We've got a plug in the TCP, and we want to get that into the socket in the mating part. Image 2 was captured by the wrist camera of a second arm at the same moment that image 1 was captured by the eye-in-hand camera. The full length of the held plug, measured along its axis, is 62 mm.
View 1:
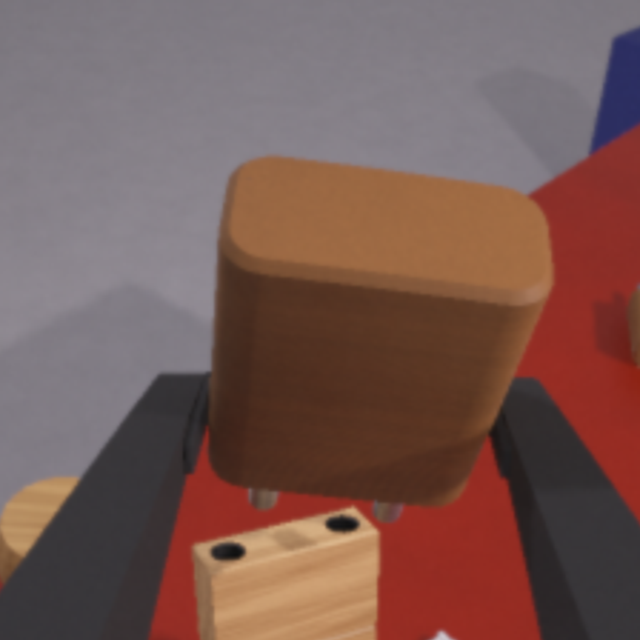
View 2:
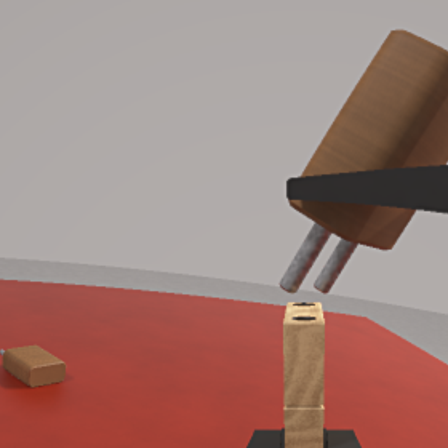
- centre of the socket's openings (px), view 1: (286, 537)
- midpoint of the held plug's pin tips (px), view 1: (324, 506)
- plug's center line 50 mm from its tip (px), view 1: (374, 290)
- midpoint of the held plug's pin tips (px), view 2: (304, 289)
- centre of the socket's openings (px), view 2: (304, 310)
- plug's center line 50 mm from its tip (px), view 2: (416, 109)
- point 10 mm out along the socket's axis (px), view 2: (304, 267)
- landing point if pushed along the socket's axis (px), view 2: (304, 306)
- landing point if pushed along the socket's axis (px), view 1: (324, 528)
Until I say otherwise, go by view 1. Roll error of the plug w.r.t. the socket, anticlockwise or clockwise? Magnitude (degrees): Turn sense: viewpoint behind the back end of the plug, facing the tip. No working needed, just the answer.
clockwise, 26.6 degrees
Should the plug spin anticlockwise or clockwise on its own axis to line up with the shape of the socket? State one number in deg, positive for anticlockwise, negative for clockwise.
26.6
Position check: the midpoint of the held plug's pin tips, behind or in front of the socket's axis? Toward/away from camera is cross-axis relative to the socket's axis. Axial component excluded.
behind
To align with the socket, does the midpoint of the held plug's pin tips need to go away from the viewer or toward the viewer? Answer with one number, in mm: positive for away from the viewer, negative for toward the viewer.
-2.5
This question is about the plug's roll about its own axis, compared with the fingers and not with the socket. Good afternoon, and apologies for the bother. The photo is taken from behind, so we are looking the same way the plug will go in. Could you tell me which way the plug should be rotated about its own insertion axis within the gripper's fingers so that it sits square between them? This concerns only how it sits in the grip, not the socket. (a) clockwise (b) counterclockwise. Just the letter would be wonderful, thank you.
b
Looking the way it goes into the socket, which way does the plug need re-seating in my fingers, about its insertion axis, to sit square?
Counterclockwise
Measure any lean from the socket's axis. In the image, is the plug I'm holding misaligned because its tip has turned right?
No
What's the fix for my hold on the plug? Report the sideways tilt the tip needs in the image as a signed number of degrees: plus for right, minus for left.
5.9°
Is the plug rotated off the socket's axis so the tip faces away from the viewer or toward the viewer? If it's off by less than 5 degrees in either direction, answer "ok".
away
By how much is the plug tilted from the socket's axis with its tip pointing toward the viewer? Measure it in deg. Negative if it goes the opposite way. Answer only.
-30.2
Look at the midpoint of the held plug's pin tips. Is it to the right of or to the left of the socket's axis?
right
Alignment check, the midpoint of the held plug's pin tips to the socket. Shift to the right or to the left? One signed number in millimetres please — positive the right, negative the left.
-5.8
